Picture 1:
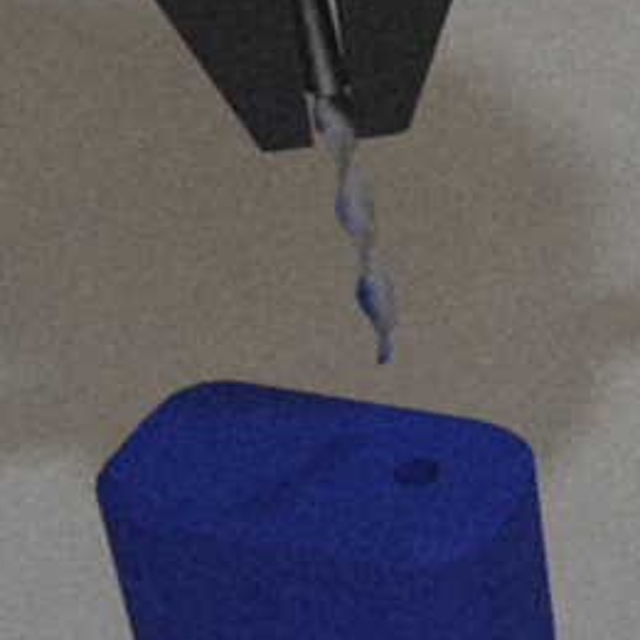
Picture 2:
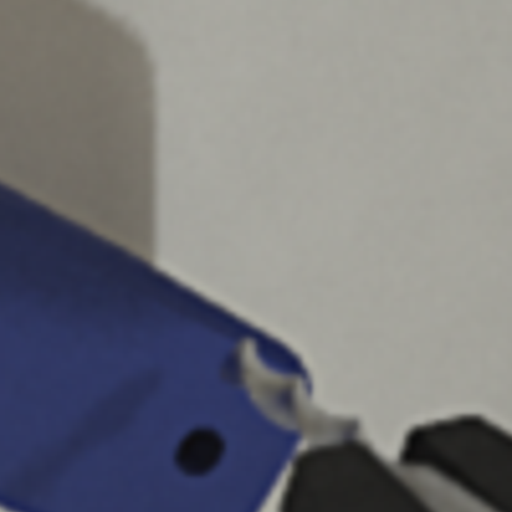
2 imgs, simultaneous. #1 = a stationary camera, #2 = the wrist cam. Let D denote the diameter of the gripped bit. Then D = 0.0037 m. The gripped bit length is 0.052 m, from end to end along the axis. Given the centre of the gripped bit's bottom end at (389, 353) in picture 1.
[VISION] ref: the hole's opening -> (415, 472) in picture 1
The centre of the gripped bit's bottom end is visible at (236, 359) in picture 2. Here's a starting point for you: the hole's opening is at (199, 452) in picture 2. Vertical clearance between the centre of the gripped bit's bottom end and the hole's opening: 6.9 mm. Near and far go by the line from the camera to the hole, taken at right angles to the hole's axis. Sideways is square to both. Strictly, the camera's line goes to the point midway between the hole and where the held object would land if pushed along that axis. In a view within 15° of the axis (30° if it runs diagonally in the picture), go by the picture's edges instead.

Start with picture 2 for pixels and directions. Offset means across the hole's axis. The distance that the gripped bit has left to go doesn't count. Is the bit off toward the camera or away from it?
toward
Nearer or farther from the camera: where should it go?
farther
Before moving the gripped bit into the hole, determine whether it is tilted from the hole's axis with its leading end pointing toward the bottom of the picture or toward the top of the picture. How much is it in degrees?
Up, 2°
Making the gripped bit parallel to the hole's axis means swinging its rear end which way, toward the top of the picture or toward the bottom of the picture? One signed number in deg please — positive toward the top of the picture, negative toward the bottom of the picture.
2
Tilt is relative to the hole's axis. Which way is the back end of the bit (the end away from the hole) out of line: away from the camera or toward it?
Toward it
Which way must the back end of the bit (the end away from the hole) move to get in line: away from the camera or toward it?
Away from the camera
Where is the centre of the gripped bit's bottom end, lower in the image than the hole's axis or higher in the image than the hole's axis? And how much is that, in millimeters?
Higher, 8 mm
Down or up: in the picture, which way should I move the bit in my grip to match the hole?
down
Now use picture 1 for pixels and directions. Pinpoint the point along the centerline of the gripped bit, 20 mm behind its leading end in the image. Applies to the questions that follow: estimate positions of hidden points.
(347, 172)
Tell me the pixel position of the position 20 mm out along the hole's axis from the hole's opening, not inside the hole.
(387, 292)
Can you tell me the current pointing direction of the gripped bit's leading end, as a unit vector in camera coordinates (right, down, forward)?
[0.10, 0.80, 0.60]
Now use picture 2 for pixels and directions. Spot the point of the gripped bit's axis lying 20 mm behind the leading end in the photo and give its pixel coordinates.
(350, 447)
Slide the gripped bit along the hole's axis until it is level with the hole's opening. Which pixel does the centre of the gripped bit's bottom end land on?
(200, 335)
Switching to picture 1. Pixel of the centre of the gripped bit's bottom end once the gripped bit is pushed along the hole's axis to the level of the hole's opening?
(398, 411)
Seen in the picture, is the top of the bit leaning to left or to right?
left
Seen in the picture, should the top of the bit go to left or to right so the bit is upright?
right
